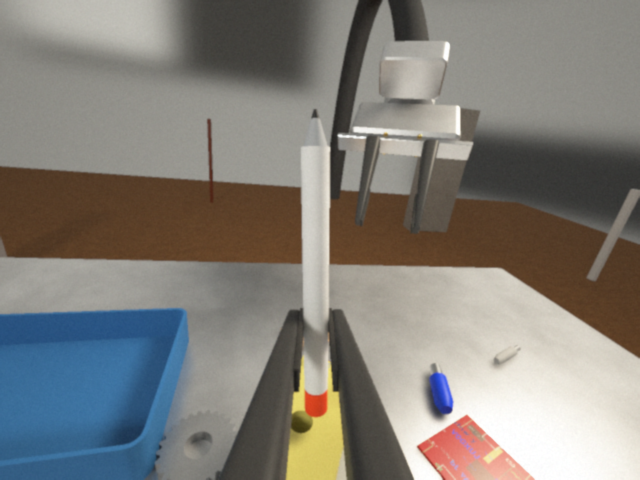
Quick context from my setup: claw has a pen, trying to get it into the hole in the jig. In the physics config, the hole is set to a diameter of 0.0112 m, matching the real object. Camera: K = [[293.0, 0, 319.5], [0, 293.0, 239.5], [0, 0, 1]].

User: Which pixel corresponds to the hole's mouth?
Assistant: (300, 421)
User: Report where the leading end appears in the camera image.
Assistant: (316, 409)
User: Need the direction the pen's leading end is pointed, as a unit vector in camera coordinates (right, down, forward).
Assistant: [0.00, 0.97, 0.25]
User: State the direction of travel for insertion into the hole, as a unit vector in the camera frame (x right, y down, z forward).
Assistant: [-0.10, 0.92, 0.37]
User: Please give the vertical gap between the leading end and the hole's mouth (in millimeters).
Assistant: 8.3 mm
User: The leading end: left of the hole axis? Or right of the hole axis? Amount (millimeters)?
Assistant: Right, 6.2 mm
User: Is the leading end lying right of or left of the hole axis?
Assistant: Right
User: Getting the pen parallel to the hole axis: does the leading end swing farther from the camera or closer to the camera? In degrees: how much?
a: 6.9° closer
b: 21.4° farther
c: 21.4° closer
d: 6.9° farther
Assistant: d
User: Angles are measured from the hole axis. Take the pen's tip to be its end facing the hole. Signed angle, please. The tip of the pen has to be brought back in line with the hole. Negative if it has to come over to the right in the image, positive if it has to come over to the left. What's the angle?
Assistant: 6.4°
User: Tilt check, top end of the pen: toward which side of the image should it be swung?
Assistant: Right
